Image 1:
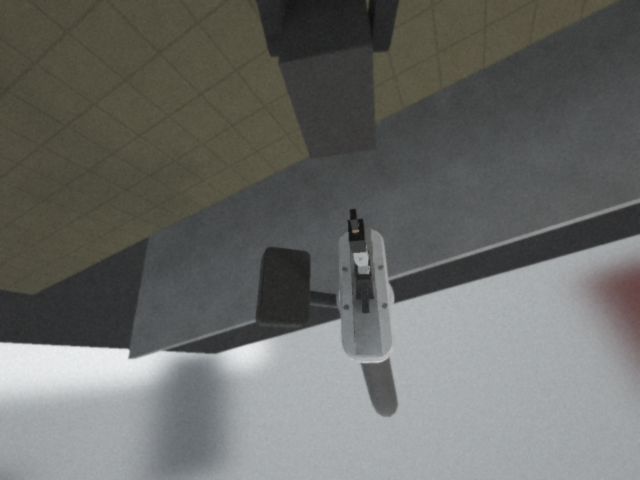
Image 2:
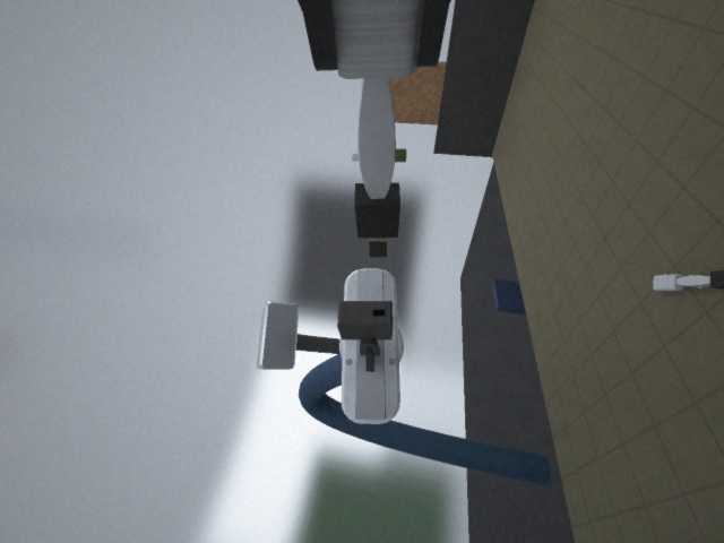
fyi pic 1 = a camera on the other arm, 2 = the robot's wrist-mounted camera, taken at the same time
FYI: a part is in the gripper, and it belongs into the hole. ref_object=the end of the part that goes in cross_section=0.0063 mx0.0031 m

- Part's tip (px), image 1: [353, 214]
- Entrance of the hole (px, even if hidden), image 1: [339, 94]
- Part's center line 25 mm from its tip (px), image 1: [357, 237]
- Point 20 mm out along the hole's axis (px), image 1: [347, 146]
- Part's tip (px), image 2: [378, 254]
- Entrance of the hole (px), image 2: [378, 312]
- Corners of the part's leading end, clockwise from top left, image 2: [369, 250], [386, 250], [386, 257], [369, 257]
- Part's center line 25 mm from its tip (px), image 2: [377, 209]
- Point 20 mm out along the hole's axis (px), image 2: [378, 297]
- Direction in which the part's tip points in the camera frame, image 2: [0.04, 0.51, 0.86]
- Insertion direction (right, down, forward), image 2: [0.04, 0.51, 0.86]
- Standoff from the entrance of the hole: 64 mm
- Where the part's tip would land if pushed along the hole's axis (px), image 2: [378, 317]
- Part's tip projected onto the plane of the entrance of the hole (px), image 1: [330, 96]
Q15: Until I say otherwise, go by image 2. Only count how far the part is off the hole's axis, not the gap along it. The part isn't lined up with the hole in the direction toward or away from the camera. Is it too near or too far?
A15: Too near
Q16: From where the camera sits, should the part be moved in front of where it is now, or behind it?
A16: behind
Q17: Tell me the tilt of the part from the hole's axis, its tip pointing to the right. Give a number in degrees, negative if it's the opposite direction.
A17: 0
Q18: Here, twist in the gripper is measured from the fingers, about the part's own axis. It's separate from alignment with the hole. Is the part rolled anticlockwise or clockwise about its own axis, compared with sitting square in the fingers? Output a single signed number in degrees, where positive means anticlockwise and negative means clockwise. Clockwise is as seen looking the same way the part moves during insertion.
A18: 0
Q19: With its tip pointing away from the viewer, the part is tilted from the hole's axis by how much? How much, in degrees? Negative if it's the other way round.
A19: 0
